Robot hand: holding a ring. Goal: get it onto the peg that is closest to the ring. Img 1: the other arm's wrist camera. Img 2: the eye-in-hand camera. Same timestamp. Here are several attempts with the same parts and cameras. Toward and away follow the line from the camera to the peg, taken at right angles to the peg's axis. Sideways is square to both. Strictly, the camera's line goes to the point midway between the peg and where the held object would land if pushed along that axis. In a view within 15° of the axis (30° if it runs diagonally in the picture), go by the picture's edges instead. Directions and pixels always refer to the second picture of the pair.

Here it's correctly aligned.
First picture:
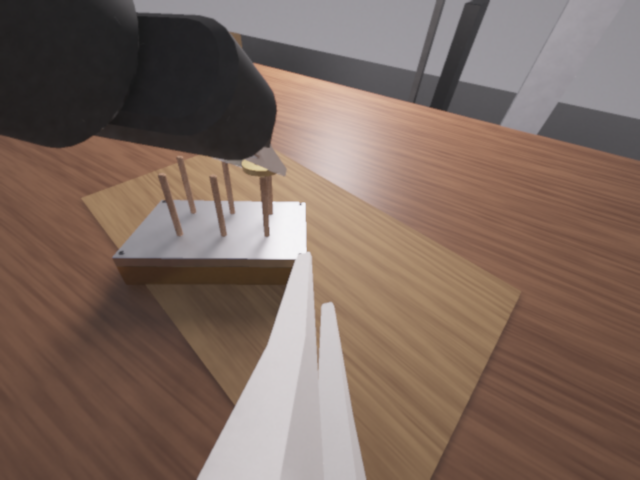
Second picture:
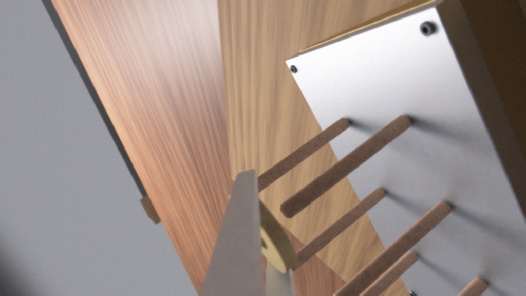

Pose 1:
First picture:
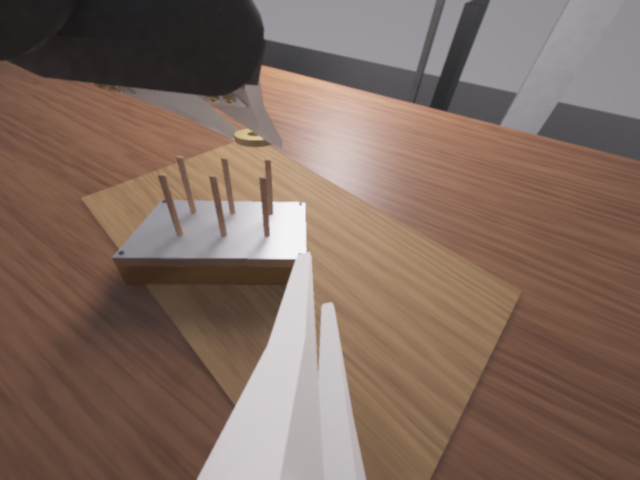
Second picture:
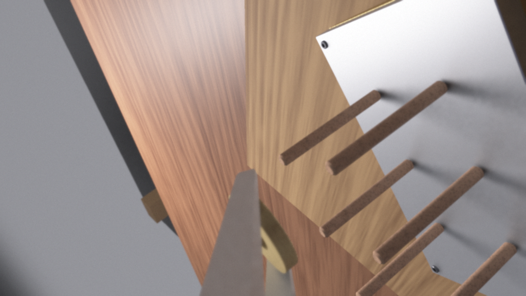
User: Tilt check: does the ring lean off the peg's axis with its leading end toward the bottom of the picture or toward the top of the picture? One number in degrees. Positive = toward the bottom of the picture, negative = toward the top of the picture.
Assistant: 0
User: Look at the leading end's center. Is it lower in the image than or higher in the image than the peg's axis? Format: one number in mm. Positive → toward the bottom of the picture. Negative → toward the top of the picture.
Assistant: 2.6
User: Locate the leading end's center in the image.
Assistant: (268, 224)
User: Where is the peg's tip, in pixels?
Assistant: (329, 170)
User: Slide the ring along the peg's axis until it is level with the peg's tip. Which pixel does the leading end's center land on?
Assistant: (332, 176)

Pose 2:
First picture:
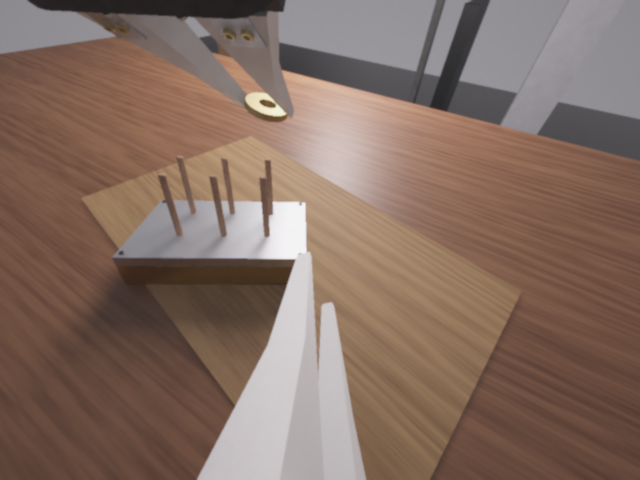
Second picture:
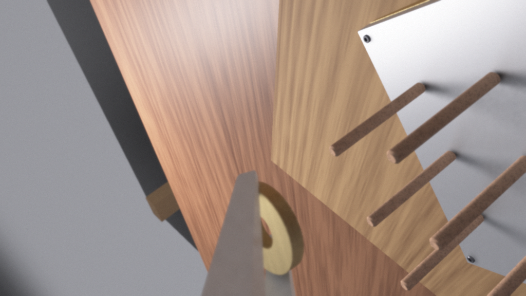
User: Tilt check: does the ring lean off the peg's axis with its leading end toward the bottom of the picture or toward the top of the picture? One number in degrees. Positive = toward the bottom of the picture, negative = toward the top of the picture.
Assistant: 7
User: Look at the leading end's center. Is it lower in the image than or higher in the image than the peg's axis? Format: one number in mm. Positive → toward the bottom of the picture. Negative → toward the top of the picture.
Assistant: -7.2
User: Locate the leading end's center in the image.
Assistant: (272, 224)
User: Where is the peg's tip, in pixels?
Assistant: (391, 158)
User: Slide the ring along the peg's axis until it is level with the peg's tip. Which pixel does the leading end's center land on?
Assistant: (377, 144)

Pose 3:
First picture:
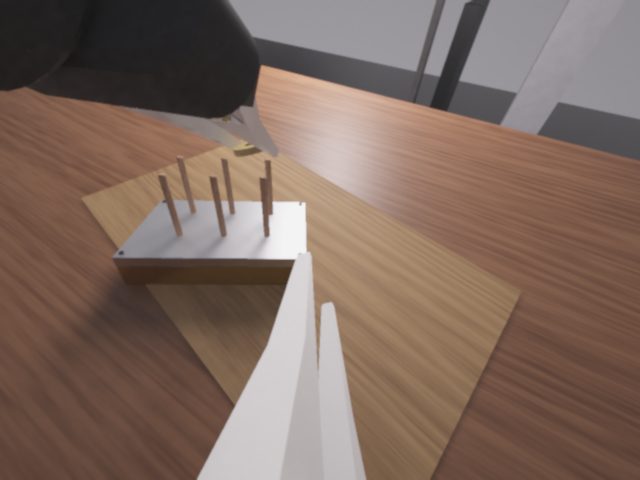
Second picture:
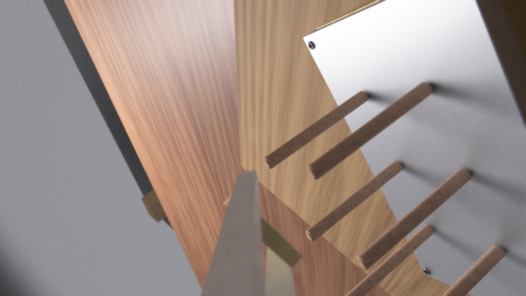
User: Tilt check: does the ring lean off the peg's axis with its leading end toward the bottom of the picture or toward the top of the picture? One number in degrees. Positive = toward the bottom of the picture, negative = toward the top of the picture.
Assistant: -11
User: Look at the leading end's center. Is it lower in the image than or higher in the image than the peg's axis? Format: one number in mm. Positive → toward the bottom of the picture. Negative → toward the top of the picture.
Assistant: 4.7
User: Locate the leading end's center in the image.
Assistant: (268, 223)
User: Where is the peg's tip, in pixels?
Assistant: (310, 174)
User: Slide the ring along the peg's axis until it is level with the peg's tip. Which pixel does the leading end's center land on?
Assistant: (317, 185)

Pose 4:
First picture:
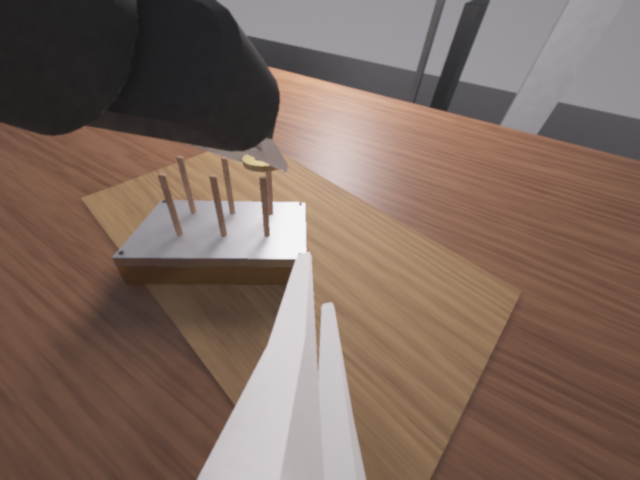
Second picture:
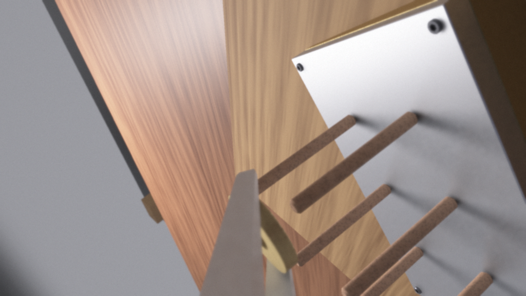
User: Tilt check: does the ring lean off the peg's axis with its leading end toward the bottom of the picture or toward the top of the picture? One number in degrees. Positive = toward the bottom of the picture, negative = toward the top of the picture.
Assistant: 0
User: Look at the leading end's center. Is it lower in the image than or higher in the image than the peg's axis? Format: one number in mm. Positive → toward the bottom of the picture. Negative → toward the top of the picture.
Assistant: -0.7
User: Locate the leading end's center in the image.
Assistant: (268, 224)
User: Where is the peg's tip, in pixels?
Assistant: (293, 208)
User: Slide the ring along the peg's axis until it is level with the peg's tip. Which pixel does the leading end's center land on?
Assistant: (292, 205)
